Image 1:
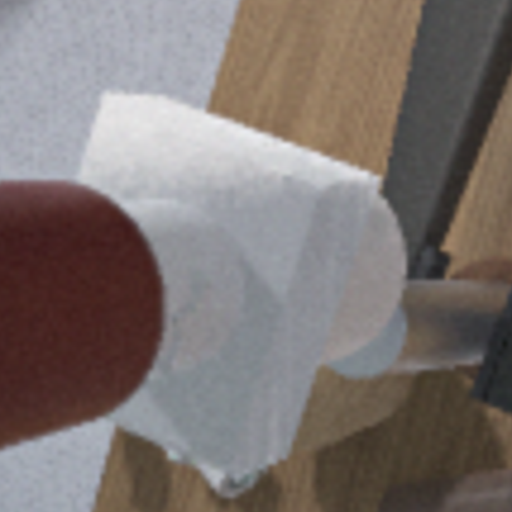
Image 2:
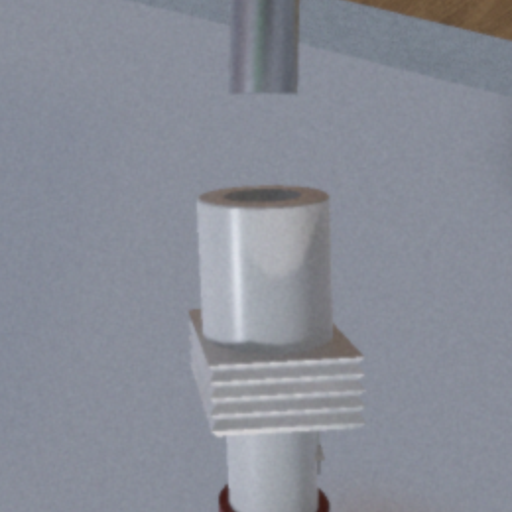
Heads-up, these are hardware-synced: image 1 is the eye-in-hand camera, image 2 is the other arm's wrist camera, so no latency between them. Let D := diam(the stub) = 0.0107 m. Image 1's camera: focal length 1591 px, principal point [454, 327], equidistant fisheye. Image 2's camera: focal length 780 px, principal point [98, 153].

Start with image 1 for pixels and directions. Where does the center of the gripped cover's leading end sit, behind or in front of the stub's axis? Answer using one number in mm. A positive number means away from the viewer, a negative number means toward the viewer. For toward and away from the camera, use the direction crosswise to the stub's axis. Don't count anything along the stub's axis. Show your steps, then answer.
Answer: Image 1: leading end at [310, 261], stub at [358, 327]
Image 2: leading end at [261, 195], stub at [262, 93]
Let g be the gap along the axis, d the offset away from image 1's camera, and s the offset downward in image 1
s ≈ -6.6 mm
In image 1 it looks 4.2 mm out along the axis: 0.38 g + 0.93 d + 0.05 s = 4.2
In image 2 it looks 15.1 mm out along the axis: 1.0 g + 0.03 s = 15.1
Solving: g = 15.3 mm, d = -1.4 mm
So: -1.4

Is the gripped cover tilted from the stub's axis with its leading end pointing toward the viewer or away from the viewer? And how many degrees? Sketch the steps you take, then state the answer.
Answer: If it were straight, the gripped cover would be seen about 24° from end-on
It's seen about 21° from end-on
Its rear end leans 24 - 21 = 3° toward the viewer, so its leading end points away from the viewer
So: Away, 3°

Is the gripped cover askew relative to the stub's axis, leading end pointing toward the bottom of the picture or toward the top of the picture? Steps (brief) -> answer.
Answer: Leading end at [310, 261]
50 mm back along its center line: [41, 306]
If it were straight, that would be at [13, 247]
The difference has a component of 58.4 px toward the bottom of the picture
At about 14.81 px/mm, that's 58.4 / 14.81 = 3.9 mm
Its rear end leans asin(3.9 / 50) = 4° that way, so its leading end points toward the top of the picture
So: Up
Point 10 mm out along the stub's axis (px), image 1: [320, 329]
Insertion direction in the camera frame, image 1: [0.32, -0.02, 0.95]
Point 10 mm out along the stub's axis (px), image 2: [261, 157]
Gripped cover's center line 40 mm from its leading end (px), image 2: [271, 450]
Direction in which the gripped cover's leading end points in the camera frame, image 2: [-0.06, -0.99, -0.11]
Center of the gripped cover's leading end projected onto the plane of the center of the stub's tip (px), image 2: [264, 92]
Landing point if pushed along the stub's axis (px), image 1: [369, 264]

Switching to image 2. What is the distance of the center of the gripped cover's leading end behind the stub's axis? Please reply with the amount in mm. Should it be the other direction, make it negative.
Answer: -6.8

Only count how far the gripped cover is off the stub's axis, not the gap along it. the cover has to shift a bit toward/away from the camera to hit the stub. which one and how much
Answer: away, 6.8 mm
